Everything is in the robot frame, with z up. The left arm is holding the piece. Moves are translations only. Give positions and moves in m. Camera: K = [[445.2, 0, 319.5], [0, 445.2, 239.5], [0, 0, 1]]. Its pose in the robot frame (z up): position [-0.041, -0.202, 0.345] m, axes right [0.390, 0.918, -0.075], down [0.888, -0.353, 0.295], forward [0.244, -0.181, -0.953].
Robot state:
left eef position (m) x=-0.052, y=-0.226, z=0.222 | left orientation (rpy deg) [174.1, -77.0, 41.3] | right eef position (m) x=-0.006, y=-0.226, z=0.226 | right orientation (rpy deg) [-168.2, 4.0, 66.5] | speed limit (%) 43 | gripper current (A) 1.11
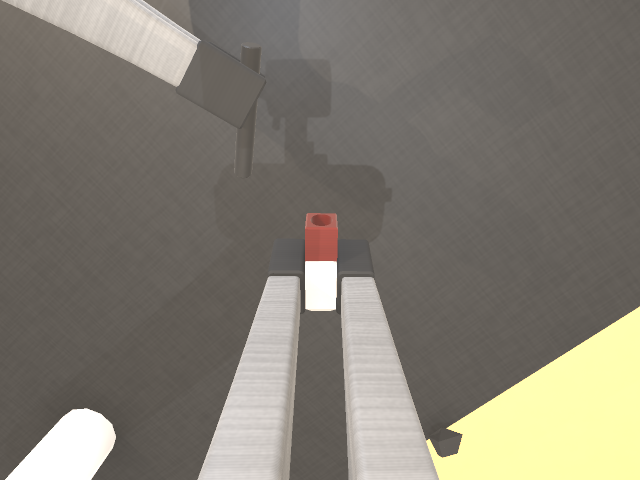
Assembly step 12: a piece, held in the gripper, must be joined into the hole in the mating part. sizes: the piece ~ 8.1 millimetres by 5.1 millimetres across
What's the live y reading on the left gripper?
-0.226 m
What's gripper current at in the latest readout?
1.11 A
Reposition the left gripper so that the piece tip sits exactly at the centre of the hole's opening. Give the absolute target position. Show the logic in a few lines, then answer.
Now at x=-0.052, y=-0.226, z=0.222
Move by x=0.017, y=0.019, z=0.019
x: -0.052 + 0.017 = -0.035
y: -0.226 + 0.019 = -0.207
z: 0.222 + 0.019 = 0.241
Answer: x=-0.035, y=-0.207, z=0.241
